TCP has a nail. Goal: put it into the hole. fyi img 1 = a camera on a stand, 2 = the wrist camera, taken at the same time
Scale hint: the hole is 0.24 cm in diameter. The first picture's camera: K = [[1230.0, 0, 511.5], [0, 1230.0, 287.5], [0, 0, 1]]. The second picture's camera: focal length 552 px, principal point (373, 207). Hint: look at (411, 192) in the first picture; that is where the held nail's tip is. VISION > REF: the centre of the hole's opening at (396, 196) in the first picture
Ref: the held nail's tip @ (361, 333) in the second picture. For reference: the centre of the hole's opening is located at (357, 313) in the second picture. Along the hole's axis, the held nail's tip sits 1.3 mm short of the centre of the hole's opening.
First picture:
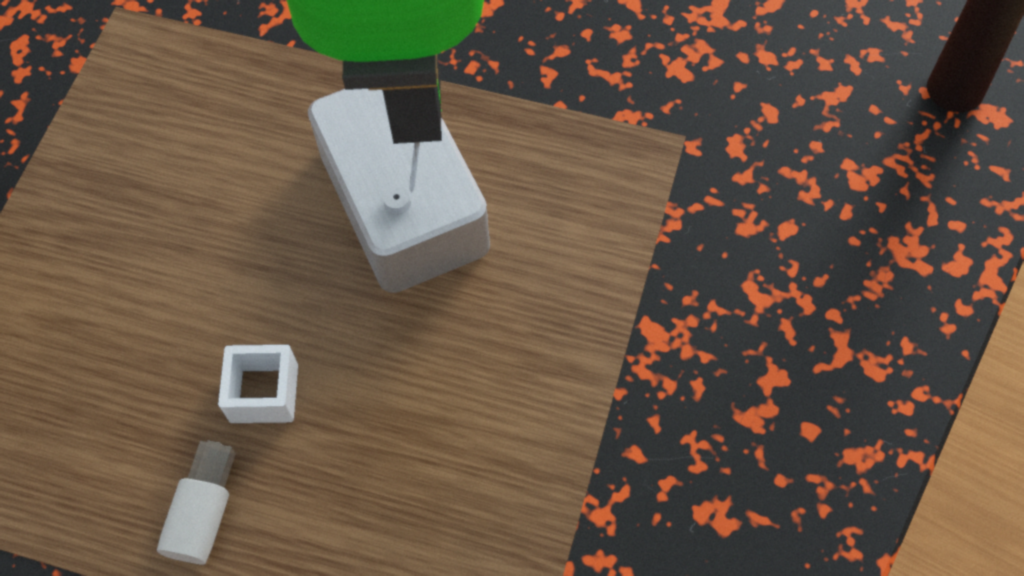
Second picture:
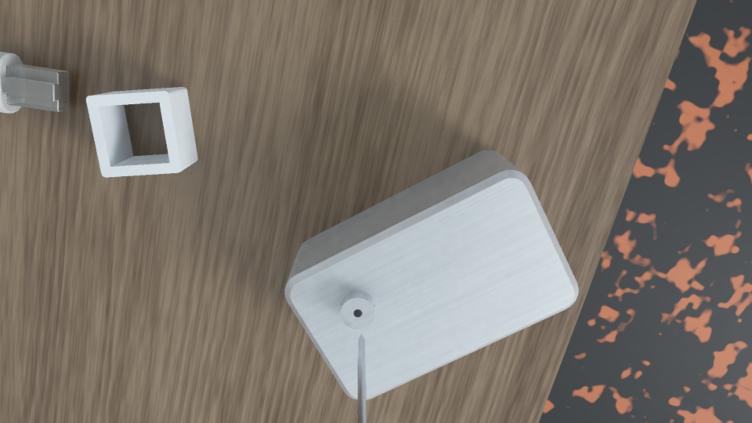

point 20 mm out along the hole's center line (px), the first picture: (389, 167)
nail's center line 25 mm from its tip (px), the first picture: (415, 154)
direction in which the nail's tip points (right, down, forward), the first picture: [-0.13, 0.46, 0.88]
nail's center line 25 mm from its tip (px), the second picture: (361, 401)
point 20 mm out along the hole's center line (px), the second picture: (355, 352)
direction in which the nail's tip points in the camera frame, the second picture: [-0.02, -0.43, 0.90]
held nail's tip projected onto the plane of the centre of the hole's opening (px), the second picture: (361, 331)
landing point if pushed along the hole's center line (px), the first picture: (411, 194)

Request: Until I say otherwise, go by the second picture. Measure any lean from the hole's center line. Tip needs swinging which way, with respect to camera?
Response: Away from the camera.

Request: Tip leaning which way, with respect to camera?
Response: Toward the camera.

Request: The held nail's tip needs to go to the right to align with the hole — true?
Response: no

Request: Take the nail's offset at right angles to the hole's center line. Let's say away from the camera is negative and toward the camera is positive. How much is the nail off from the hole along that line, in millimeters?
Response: -5.5 mm

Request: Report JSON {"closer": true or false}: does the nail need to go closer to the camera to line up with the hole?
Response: {"closer": true}

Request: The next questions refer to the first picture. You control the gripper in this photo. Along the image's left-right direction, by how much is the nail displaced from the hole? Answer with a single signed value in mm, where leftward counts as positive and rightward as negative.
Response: -5.6 mm

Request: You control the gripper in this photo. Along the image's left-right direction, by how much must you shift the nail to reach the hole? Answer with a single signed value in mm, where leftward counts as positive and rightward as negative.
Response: +5.6 mm
